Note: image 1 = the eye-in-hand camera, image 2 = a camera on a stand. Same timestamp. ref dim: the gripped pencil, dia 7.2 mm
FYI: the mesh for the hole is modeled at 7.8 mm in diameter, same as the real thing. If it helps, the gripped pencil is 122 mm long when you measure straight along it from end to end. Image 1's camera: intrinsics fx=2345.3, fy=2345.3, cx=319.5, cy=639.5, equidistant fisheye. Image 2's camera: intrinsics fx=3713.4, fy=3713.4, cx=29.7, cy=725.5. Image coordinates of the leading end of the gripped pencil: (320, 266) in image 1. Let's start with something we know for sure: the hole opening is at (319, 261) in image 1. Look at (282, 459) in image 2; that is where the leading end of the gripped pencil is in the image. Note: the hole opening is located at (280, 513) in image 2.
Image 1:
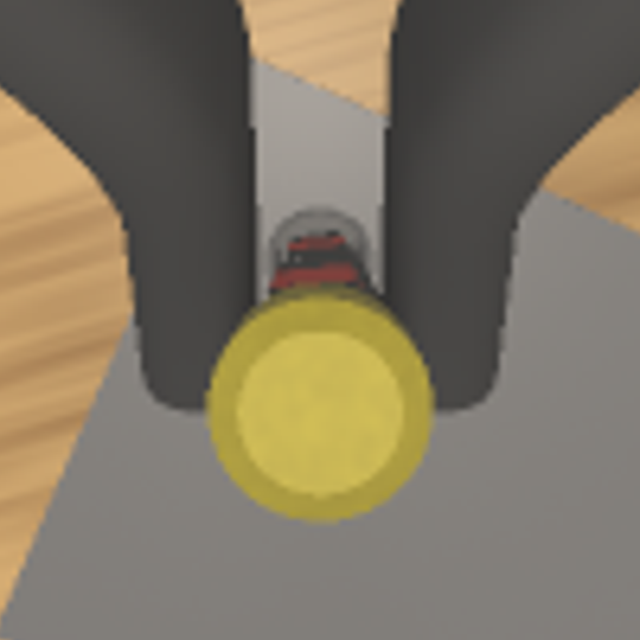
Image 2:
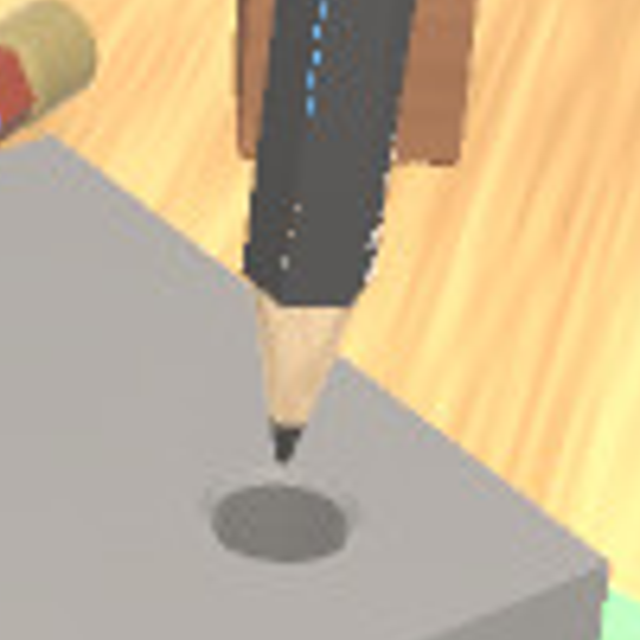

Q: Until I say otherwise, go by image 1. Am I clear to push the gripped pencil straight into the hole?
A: Not yet. Tilt the gripped pencil's back end 3 degrees toward the bottom of the picture, pivoting on its leading end. Then push it straight in.
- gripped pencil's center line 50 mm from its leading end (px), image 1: (320, 297)
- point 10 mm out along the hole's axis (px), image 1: (320, 271)
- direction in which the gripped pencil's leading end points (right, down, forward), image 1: [0.00, -0.20, 0.98]
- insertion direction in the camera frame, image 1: [-0.01, -0.24, 0.97]
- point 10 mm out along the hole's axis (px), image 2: (292, 363)
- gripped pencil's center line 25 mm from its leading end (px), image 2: (337, 61)
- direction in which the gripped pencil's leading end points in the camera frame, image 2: [-0.07, 0.77, 0.64]
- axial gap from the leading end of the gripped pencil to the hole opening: 4 mm
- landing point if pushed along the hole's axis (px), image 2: (278, 512)
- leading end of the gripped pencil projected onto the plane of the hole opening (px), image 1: (319, 263)
